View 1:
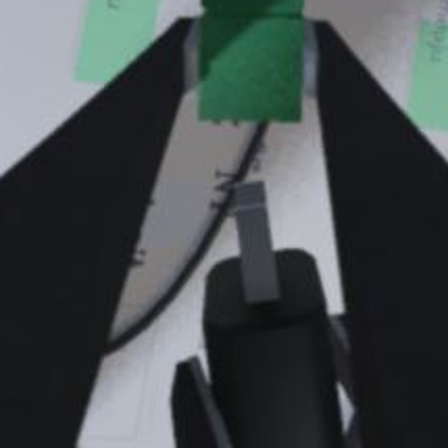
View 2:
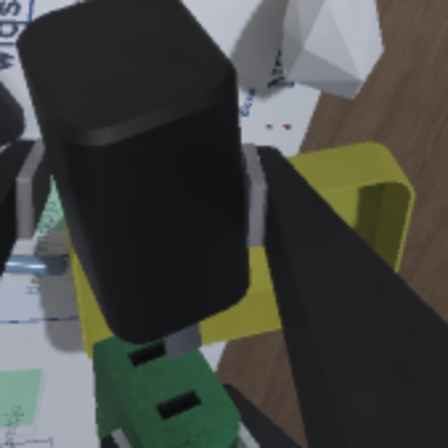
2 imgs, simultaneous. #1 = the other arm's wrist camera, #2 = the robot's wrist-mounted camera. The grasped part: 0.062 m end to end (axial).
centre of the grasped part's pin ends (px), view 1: (249, 193)

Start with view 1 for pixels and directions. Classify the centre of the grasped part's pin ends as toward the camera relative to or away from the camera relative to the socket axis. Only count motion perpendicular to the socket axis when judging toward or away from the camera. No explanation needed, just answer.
toward

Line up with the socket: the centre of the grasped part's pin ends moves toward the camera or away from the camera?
away
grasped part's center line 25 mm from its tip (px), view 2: (153, 233)
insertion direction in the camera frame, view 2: [-0.03, 0.83, 0.56]
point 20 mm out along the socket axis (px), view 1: (250, 198)
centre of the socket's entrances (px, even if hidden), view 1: (252, 101)
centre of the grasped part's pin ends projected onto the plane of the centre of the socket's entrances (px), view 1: (251, 103)
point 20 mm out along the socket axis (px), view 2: (165, 308)
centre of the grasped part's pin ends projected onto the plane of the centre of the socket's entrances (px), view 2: (167, 385)

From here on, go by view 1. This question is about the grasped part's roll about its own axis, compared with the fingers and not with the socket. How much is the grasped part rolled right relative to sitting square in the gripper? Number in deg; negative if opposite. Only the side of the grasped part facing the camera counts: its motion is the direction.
-24

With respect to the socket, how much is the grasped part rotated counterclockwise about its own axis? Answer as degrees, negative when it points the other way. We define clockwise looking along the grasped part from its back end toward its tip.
-3
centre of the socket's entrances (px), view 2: (163, 378)
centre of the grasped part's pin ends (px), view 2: (169, 322)

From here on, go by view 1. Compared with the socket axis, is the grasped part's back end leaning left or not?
no

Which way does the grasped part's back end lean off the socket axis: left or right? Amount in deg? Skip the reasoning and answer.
9° right
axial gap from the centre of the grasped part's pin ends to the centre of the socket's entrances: 18.2 mm

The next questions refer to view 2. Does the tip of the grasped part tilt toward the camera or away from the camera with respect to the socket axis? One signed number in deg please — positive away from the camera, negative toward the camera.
6

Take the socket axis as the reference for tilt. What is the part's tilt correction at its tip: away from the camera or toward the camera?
The tip needs 6° toward the camera.
